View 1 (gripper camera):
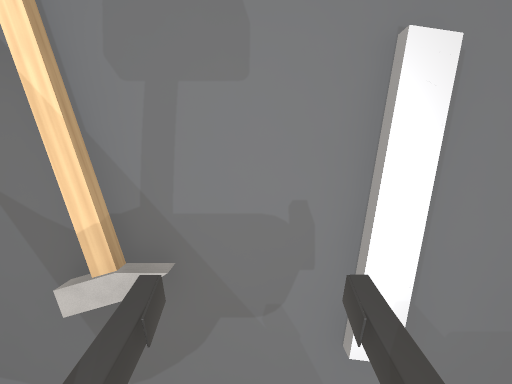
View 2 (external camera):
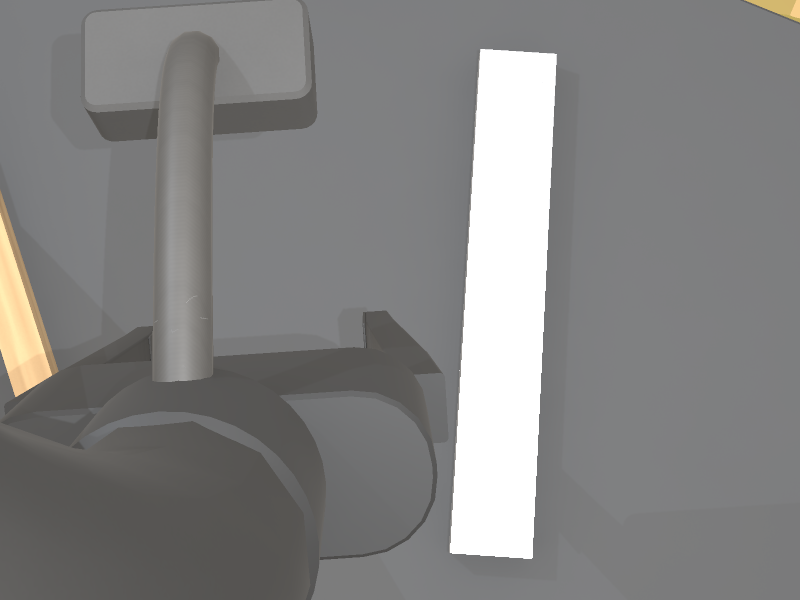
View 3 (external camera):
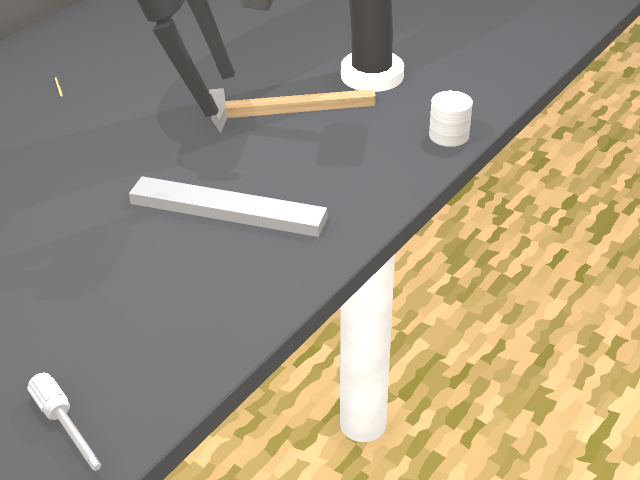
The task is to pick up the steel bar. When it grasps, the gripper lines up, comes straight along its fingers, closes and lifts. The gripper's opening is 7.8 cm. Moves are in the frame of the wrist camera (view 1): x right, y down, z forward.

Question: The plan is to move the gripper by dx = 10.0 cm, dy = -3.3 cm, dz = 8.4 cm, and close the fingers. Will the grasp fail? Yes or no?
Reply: No
